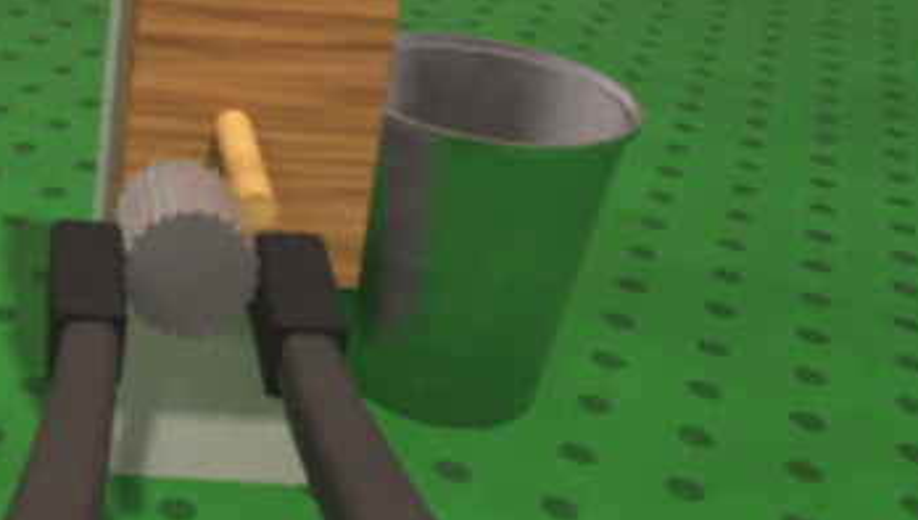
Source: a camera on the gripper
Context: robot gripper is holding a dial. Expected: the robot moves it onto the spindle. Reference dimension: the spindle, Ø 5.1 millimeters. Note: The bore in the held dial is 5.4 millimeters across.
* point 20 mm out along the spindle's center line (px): [279, 291]

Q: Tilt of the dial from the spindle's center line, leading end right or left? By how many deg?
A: 1° left
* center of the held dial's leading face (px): [177, 217]
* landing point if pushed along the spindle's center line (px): [176, 213]
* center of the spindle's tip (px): [256, 210]
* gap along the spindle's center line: 1 mm

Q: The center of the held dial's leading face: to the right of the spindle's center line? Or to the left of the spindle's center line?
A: left

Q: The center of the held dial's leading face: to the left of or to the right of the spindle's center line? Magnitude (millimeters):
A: 10 mm left

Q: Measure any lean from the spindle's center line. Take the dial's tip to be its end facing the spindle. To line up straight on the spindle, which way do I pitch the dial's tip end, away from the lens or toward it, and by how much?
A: Toward the lens, 6°

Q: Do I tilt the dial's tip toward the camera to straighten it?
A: Yes.
